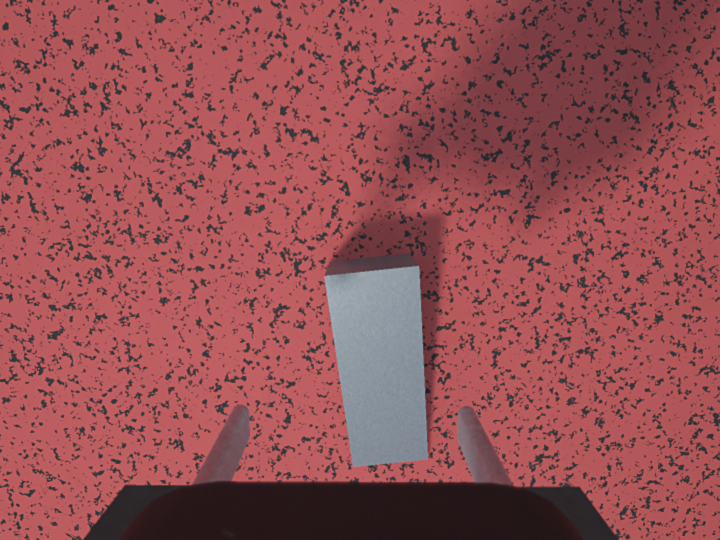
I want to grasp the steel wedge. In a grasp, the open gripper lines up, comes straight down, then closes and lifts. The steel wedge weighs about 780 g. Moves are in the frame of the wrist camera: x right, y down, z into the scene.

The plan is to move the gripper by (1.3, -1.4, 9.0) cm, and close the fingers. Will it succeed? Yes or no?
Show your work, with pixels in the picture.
Open fingertips: (316, 337) and (446, 338)
Their height above the table: 1.5 cm
Way in: clear.
The fingers overlap it by 1.6 cm from their tips.
Width at the pads: 4.1 cm
Once gripped, the pads press on it about 5° from head-on.
Weight: about 780 g
Center of mass: (378, 341), 0.3 cm horizontally from the middle of where it's gripped
The pads can hold that.
Answer: Yes
